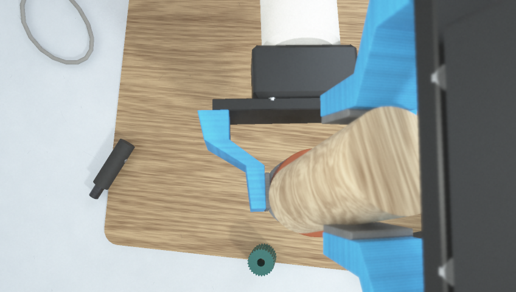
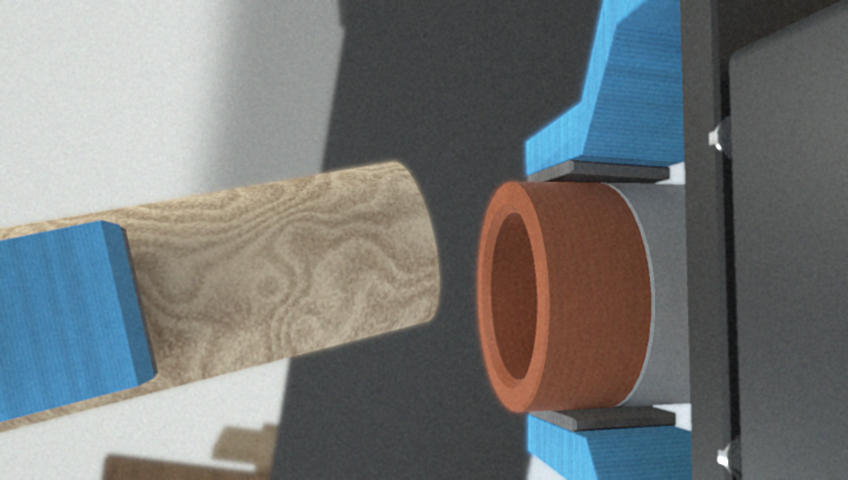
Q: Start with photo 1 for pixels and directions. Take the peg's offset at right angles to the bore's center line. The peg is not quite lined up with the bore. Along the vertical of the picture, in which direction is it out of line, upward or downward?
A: Downward
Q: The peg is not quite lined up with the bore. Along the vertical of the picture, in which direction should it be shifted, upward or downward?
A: Upward
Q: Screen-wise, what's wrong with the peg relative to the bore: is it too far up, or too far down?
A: It's too far down on the screen.
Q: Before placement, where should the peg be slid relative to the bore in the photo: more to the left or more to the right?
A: It should be slid more to the right.
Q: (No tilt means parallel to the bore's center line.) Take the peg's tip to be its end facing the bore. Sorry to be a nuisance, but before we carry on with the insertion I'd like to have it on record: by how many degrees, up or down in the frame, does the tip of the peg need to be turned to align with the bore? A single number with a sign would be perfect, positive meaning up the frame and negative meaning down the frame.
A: +9°
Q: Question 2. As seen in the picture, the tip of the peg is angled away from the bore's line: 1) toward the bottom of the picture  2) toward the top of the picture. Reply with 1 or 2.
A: 1
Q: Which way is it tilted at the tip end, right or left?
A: left
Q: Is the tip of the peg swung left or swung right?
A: It's swung left.
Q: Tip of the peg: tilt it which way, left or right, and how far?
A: 12° to the right
